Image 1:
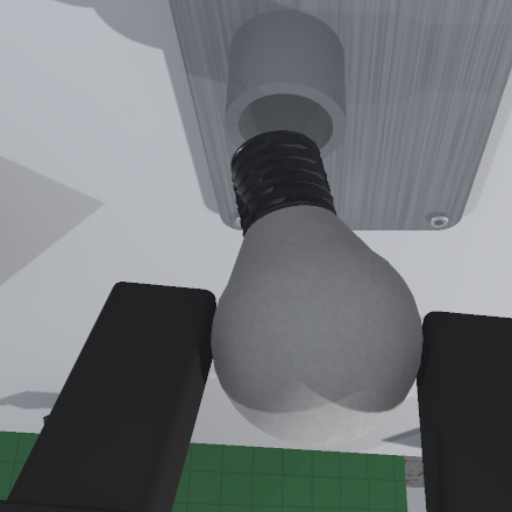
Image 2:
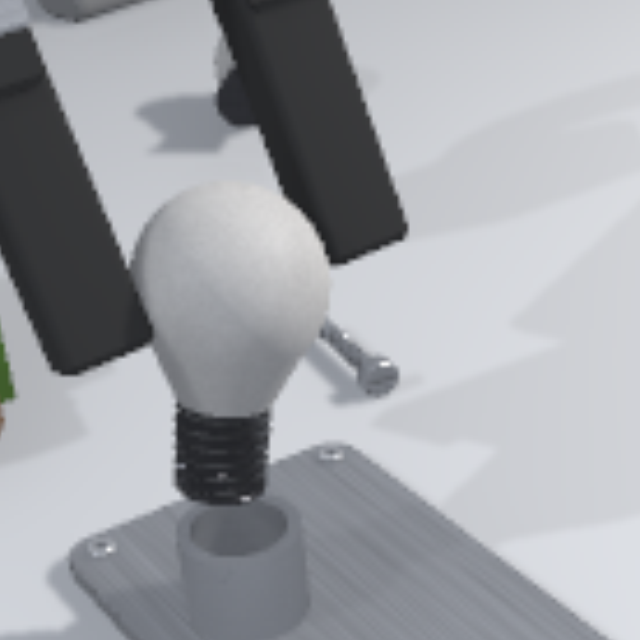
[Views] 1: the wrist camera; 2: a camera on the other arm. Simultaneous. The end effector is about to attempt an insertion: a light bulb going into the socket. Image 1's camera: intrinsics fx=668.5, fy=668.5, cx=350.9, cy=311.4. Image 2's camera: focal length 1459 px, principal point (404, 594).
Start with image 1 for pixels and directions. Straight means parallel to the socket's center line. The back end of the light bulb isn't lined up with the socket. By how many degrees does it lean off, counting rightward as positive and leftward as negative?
+12°

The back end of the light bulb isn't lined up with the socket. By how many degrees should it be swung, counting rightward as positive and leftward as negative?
-12°

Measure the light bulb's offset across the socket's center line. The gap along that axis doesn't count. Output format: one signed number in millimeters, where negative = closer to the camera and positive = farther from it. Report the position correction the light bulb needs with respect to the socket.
1.1

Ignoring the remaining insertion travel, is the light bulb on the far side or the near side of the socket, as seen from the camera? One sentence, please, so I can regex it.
It is on the near side.

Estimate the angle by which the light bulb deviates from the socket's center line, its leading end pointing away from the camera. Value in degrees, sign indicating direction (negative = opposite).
2
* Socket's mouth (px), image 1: (286, 127)
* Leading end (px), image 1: (274, 160)
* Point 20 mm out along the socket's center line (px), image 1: (284, 235)
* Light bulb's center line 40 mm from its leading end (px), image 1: (333, 406)
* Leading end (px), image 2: (219, 486)
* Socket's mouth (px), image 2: (238, 527)
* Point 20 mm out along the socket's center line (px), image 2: (222, 411)
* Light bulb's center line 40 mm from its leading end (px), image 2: (234, 216)
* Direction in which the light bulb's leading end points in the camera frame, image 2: [-0.11, 0.86, 0.50]
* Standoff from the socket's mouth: 0.0074 m
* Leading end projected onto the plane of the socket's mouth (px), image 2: (225, 527)
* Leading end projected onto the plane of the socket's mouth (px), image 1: (275, 122)

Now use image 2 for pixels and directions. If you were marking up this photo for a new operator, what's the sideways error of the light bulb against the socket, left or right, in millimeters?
Left, 1.9 mm
